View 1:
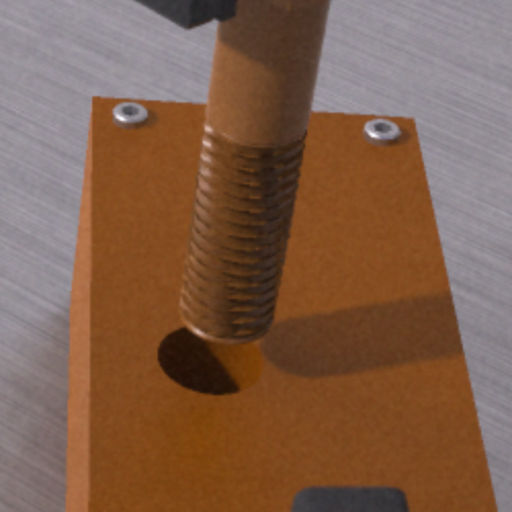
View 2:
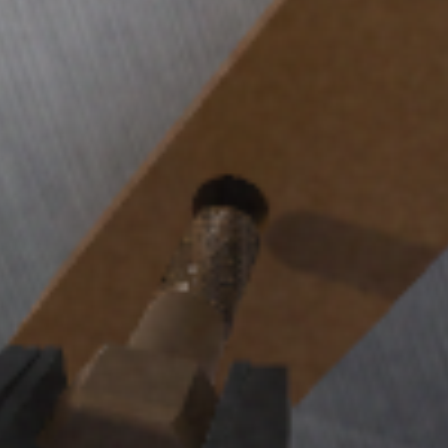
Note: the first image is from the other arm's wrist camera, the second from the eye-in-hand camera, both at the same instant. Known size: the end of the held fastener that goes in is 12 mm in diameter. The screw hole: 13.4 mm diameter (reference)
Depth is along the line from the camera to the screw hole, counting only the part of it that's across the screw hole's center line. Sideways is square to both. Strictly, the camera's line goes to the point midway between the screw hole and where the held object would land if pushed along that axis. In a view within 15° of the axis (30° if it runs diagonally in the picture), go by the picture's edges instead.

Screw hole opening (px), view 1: [210, 359]
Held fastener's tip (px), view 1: [225, 315]
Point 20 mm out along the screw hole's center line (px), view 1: [232, 234]
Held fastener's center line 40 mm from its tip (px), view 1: [268, 42]
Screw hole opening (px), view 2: [230, 211]
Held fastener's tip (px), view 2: [224, 237]
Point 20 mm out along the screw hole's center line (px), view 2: [210, 263]
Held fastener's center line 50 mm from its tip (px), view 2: [150, 410]
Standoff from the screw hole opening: 7.9 mm
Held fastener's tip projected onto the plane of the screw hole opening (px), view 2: [231, 217]
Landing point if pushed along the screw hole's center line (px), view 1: [217, 363]

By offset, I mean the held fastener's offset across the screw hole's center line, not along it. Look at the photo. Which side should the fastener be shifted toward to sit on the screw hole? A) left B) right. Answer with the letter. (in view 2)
A

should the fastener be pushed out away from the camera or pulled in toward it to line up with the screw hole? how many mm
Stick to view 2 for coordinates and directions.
pulled in toward the camera, 0.9 mm

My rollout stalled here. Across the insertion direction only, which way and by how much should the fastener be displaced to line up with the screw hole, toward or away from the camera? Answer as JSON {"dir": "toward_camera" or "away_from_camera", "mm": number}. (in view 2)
{"dir": "toward_camera", "mm": 0.9}

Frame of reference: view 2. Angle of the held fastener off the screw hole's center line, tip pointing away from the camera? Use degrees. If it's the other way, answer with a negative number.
-1

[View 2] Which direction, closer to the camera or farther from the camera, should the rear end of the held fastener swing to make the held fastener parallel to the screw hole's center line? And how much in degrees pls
Closer, 1°

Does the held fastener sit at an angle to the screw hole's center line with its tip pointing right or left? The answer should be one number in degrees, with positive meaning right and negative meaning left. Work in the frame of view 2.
1

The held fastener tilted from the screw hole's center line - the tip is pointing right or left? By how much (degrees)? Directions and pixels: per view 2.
Right, 1°

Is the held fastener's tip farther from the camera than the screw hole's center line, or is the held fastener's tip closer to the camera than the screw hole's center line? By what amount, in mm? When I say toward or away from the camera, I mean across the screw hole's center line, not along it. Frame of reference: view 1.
Closer, 0.6 mm
